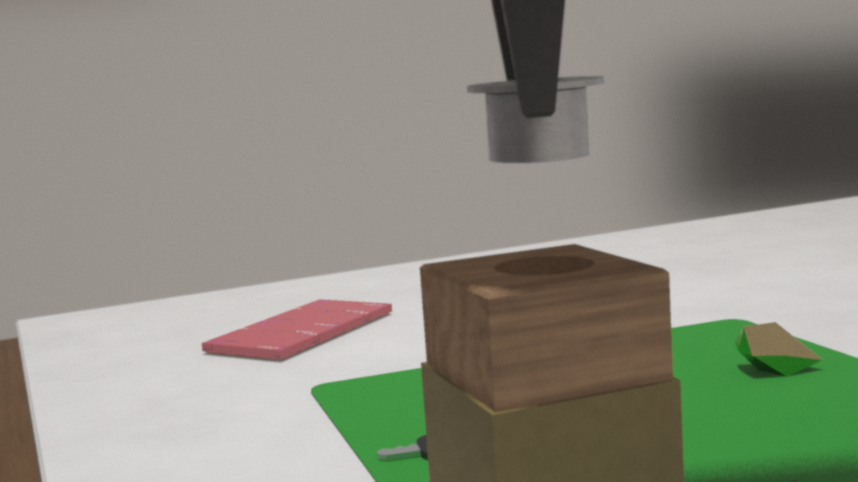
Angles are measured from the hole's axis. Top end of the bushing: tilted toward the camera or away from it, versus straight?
Toward

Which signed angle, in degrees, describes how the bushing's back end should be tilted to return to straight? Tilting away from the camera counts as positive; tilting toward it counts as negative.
+2°
